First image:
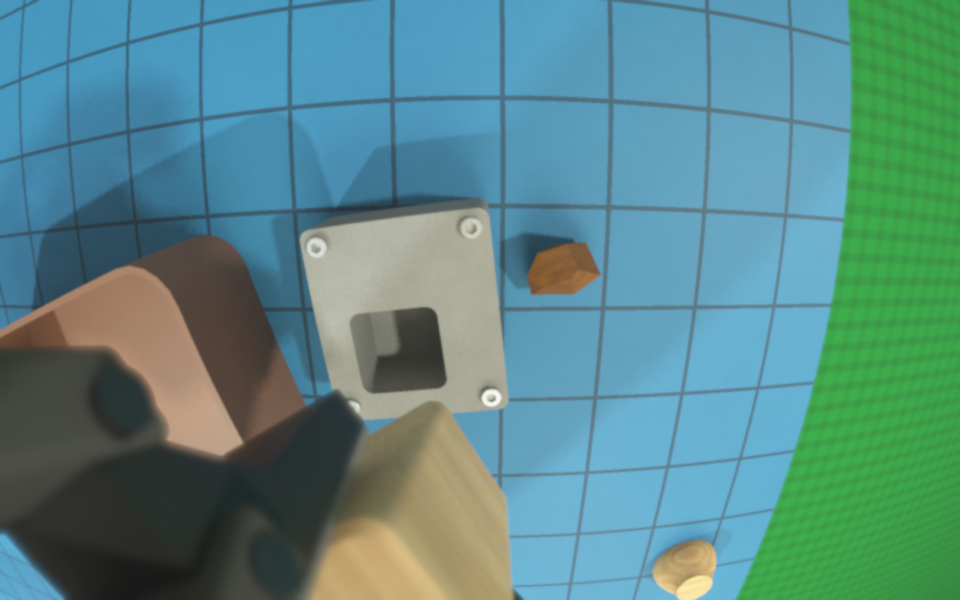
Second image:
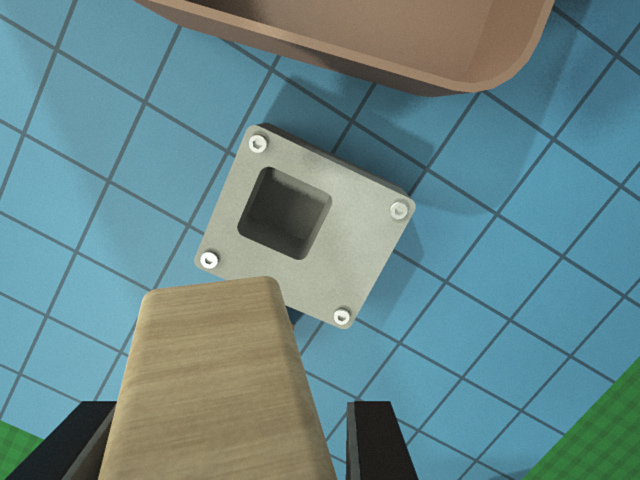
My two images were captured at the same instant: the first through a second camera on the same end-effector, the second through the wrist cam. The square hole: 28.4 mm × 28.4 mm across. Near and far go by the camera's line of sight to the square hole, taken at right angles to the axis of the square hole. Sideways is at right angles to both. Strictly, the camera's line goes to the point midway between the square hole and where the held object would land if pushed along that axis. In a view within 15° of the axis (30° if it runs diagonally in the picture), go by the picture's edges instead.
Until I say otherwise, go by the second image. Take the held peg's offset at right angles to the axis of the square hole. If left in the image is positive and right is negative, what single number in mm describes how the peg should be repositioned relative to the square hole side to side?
-3 mm
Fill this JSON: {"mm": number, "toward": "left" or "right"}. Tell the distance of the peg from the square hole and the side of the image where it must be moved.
{"mm": 3, "toward": "right"}
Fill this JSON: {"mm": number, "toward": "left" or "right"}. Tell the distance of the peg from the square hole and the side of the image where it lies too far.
{"mm": 3, "toward": "left"}
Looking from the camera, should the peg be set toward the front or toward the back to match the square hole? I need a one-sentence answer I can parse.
It should be set toward the front.
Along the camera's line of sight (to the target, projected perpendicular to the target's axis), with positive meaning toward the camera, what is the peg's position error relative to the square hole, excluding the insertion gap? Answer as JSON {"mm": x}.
{"mm": -13}
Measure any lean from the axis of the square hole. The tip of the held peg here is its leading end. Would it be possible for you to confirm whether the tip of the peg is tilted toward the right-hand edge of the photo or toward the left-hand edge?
It is tilted toward the left-hand edge.
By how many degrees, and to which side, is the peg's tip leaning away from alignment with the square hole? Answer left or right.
17 degrees, left
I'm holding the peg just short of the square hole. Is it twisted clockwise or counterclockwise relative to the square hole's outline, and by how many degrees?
Counterclockwise, 25 degrees.
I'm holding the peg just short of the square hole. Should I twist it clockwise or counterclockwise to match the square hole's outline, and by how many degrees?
Clockwise, 25 degrees.
